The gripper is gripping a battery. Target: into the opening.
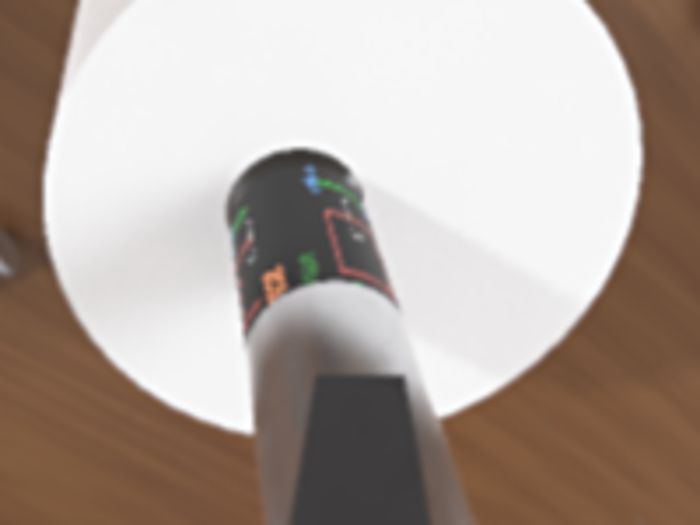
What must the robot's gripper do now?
It's lined up and straight, so guide it straight in.
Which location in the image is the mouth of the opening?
[296, 210]
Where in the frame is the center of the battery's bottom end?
[299, 225]
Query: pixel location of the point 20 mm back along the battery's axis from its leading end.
[325, 342]
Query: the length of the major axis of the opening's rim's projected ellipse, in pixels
140 px
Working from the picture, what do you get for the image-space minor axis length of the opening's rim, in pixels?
120 px
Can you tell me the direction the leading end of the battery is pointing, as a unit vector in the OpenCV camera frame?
[-0.17, -0.57, 0.80]
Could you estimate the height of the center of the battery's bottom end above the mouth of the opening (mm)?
3 mm
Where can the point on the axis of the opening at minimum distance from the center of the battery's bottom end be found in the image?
[299, 225]
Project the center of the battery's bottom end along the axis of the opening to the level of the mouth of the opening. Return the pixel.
[295, 211]
